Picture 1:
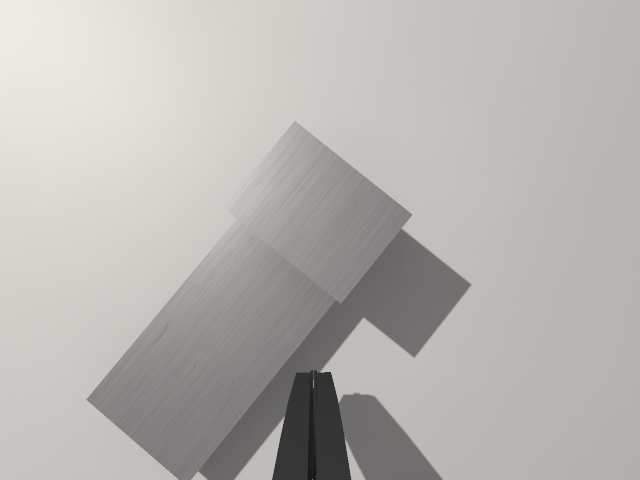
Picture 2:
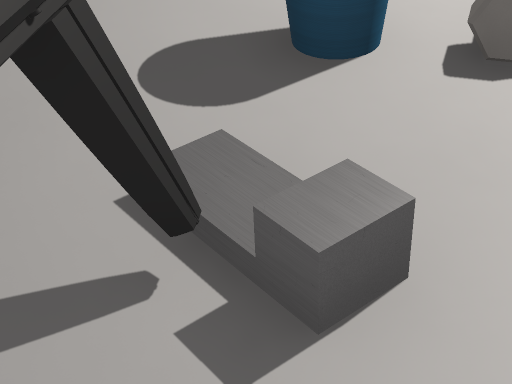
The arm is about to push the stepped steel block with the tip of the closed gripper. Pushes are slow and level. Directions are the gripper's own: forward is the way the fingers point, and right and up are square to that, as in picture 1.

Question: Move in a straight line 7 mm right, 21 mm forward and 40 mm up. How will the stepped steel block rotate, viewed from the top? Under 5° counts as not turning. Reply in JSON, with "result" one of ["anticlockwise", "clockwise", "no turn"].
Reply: {"result": "anticlockwise"}

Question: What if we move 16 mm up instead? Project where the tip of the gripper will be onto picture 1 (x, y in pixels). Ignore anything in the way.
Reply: (313, 347)

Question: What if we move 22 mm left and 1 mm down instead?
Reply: (253, 385)

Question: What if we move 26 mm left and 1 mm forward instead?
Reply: (243, 380)
